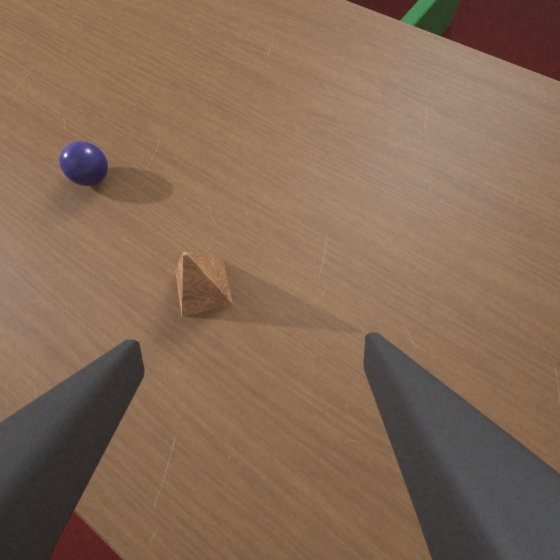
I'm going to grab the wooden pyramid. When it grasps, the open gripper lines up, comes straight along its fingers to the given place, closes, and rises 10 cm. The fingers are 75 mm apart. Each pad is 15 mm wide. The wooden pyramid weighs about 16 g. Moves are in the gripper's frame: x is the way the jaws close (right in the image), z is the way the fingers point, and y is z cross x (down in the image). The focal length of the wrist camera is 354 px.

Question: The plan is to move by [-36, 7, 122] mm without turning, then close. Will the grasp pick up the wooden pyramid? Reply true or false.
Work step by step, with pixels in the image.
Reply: Open fingertips: [155, 265] and [267, 262]
Their height above the table: 33 mm
Way in: clear.
The fingers overlap it by 15 mm from their tips.
Width at the pads: 18 mm
Once gripped, the pads press on it about 25° from head-on.
Weight: about 16 g
Center of mass: [199, 279]
The pads can hold that.
Answer: true

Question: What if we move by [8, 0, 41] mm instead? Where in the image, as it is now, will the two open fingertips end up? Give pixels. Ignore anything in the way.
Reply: [193, 304] and [361, 299]

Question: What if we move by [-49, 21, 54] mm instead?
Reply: [89, 336] and [239, 331]

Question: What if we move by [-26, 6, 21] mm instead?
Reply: [98, 341] and [286, 336]

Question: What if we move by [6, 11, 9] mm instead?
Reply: [170, 368] and [372, 363]

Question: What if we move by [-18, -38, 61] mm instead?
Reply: [136, 212] and [299, 207]

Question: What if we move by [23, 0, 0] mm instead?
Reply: [210, 355] and [432, 348]

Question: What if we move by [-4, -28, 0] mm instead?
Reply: [113, 280] and [355, 273]
